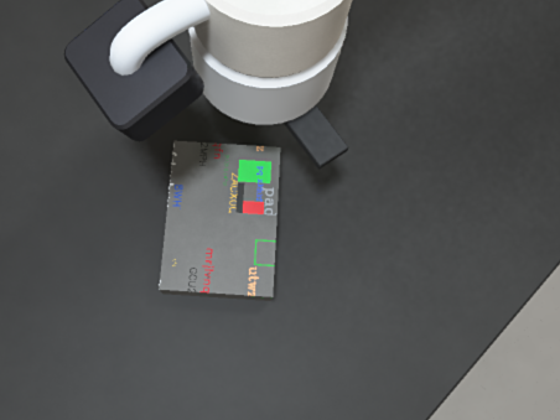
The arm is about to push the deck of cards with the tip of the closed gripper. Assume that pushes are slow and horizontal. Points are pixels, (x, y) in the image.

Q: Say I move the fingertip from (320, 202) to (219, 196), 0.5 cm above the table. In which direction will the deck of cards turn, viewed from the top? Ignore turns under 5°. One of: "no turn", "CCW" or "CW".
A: CCW
